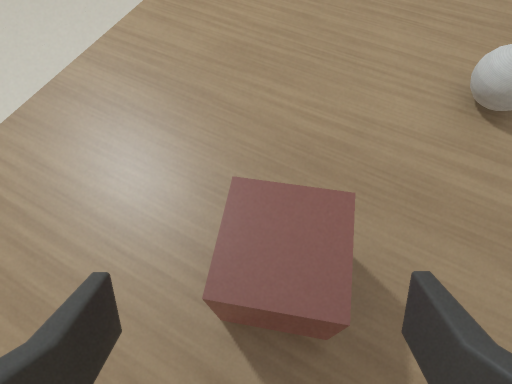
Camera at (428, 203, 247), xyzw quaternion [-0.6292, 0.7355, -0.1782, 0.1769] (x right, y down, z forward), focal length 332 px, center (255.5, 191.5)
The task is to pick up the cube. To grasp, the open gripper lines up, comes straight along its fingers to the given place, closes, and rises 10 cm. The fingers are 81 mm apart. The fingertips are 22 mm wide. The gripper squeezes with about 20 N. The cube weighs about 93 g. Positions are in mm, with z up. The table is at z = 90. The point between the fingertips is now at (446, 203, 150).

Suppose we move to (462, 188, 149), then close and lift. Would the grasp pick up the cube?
No.
